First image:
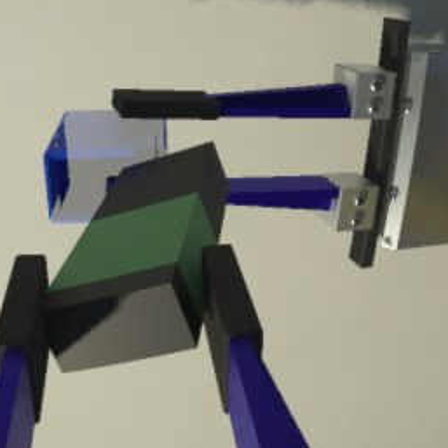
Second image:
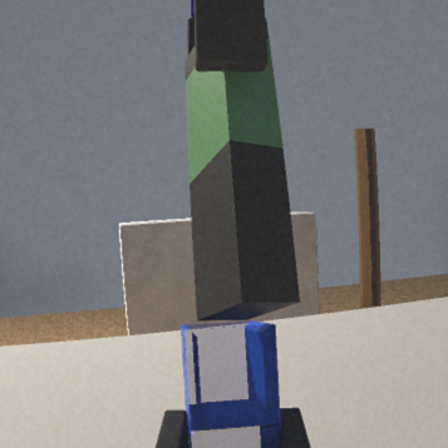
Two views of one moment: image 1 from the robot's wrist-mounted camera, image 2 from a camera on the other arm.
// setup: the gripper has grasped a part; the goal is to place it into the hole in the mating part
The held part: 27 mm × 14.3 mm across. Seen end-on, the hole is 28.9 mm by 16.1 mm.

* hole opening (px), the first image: [106, 186]
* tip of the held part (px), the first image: [176, 177]
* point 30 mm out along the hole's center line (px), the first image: [97, 229]
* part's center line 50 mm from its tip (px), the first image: [143, 258]
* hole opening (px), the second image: [223, 324]
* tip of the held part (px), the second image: [244, 312]
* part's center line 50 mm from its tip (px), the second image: [230, 125]
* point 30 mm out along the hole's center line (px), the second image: [217, 217]
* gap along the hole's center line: 3.4 mm
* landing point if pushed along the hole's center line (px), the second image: [245, 326]
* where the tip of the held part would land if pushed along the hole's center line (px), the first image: [175, 173]
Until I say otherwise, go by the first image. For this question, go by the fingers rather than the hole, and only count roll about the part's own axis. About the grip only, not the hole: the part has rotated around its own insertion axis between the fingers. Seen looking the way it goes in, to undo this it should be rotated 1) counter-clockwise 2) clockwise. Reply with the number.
2
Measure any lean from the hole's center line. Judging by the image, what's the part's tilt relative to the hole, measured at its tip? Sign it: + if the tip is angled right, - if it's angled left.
9°
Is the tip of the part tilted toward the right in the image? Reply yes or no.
yes
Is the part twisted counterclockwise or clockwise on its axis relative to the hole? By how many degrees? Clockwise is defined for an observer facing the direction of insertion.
counterclockwise, 17°
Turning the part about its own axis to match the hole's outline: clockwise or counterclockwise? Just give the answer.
clockwise
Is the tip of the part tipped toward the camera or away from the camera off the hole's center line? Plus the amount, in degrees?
toward, 1°
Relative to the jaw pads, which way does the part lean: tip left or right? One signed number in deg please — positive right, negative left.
+13
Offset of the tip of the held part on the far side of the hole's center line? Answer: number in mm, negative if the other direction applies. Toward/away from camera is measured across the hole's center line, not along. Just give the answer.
-5.8
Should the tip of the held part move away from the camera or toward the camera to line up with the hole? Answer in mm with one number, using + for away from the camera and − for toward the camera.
+5.8
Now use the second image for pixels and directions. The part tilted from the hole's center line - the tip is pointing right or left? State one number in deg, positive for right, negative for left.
+1
